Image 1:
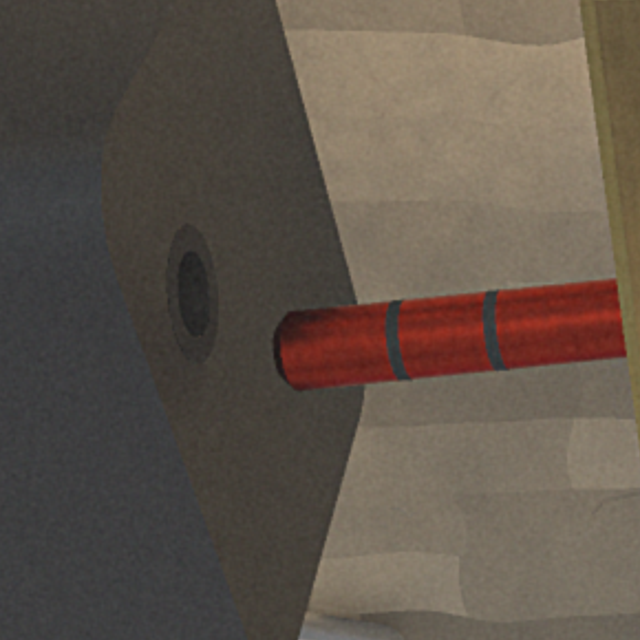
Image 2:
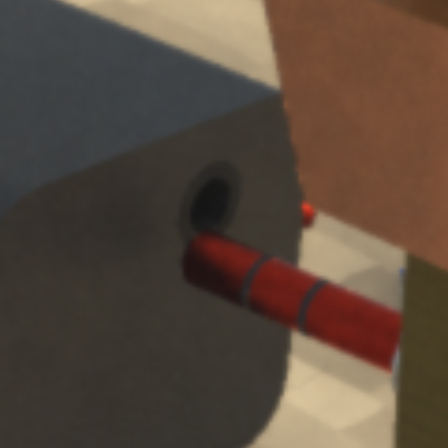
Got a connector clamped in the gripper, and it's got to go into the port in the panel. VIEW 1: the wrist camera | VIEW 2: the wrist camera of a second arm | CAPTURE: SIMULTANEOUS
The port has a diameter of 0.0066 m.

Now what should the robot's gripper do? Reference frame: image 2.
Swing the connector's tail end 2° toward the viewer, pivoting on its leading end. Shift the connector 6 mm toward the top of the picture and 5 mm away from the viewer. Then guide it straight in.
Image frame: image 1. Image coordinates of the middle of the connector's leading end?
[282, 352]
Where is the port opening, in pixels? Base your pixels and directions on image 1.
[193, 294]
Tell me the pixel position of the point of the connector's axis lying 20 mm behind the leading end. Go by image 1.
[537, 326]
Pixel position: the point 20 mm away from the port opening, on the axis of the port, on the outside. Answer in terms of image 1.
[461, 276]
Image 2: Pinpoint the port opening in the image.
[209, 205]
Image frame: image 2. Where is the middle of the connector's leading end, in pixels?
[194, 254]
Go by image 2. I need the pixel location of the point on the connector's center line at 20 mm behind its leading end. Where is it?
[342, 319]
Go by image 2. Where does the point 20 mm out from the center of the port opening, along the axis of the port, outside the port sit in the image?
[349, 268]
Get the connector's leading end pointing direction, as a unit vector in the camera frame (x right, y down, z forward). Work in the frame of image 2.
[-0.81, -0.29, 0.52]
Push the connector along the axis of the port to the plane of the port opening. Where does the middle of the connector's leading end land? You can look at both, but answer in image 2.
[163, 239]
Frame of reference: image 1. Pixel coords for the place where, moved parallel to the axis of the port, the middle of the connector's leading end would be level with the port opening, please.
[224, 356]
